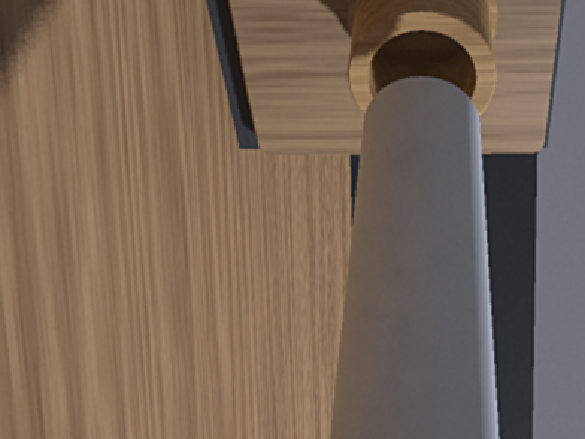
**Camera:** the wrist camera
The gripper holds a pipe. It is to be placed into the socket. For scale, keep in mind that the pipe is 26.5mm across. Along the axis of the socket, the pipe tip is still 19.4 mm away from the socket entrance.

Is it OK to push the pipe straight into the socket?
Yes. It's lined up and straight, so slide it straight in.
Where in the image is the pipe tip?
(421, 127)
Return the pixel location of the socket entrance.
(422, 79)
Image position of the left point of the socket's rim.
(367, 79)
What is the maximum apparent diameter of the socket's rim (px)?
109 px
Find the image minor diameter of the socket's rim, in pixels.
94 px
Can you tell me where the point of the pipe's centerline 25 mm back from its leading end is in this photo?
(420, 198)
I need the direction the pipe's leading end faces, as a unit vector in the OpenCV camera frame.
[0.00, -0.72, 0.69]
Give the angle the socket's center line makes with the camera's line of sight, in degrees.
33°
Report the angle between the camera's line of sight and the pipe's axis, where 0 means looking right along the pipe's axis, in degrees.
36°
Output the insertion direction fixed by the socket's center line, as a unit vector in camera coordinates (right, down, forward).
[-0.01, -0.73, 0.68]
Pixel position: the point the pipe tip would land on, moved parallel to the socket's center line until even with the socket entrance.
(421, 79)
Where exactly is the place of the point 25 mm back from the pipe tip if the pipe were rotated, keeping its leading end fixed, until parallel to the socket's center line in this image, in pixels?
(421, 199)
